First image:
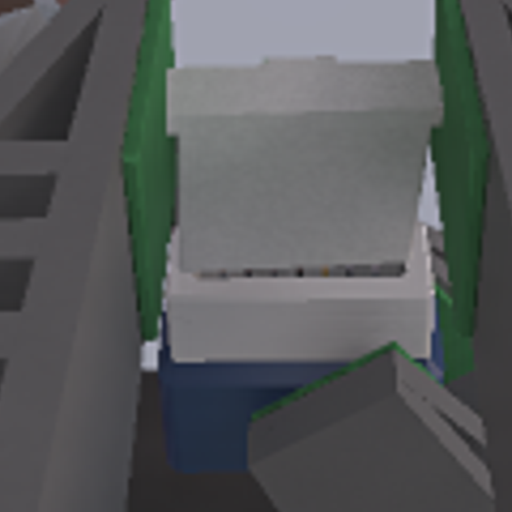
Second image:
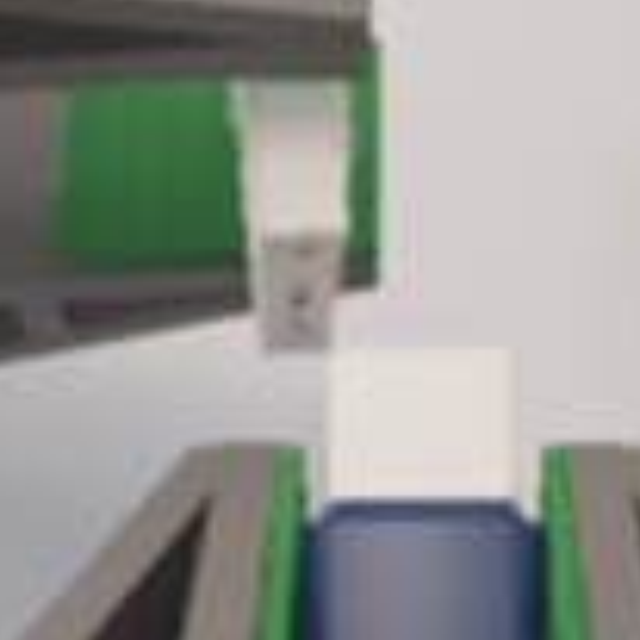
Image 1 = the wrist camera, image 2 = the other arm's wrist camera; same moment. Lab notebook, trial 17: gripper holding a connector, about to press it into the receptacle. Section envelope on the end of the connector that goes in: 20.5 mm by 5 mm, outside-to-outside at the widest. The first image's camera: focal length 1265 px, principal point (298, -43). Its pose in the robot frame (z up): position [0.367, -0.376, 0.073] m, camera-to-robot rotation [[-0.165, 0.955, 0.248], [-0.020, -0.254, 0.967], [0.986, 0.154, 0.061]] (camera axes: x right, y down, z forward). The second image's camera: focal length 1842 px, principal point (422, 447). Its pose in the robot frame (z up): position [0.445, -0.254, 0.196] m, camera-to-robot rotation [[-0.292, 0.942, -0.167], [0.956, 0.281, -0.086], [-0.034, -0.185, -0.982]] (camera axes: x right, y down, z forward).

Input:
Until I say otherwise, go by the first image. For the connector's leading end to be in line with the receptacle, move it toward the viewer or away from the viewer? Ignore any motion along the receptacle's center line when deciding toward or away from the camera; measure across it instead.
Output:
away
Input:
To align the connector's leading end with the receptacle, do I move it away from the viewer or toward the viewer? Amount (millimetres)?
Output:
7.7 mm away
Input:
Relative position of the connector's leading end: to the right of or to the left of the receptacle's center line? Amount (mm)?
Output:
0.6 mm left
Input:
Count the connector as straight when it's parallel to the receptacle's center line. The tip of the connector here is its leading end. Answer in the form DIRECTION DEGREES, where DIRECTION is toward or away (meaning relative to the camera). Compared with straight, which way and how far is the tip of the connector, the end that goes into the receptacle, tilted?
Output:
away 6
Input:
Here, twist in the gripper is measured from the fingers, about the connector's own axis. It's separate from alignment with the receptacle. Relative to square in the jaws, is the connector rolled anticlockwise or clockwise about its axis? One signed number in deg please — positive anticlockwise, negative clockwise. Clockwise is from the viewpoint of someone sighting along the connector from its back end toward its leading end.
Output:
5
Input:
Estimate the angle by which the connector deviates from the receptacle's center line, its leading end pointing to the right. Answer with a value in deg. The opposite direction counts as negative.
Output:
-4
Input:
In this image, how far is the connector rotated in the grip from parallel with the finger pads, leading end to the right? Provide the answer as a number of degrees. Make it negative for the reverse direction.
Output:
-4
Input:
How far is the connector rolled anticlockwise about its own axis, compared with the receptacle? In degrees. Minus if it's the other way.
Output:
5
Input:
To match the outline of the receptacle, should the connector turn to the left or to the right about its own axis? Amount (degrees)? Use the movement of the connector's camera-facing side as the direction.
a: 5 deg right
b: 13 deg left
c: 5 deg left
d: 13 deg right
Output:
c
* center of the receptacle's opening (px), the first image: (299, 257)
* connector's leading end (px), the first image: (293, 246)
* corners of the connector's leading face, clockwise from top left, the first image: (176, 229), (402, 220), (411, 264), (178, 275)
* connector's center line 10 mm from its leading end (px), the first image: (298, 169)
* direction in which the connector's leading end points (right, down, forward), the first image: [-0.05, 0.79, 0.61]
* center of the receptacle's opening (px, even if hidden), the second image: (422, 431)
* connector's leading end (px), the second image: (299, 299)
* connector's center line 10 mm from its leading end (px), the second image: (286, 156)
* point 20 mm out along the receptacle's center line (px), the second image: (422, 144)
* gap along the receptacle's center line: 9.1 mm
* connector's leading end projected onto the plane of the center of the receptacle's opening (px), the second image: (296, 433)
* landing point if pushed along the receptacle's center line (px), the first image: (294, 318)
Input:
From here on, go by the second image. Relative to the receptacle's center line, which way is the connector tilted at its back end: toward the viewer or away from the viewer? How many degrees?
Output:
3 deg toward
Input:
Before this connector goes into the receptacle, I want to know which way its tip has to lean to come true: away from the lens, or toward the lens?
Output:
Toward the lens
